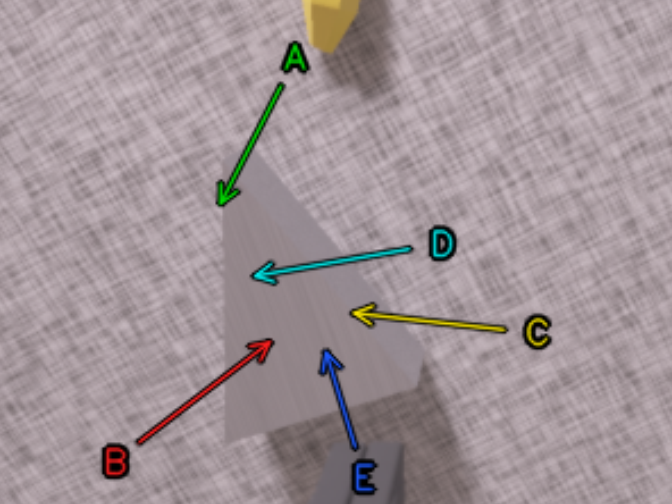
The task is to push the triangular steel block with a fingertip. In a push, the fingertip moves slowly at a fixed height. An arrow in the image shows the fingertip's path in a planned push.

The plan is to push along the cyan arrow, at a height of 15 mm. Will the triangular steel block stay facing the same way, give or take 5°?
No.
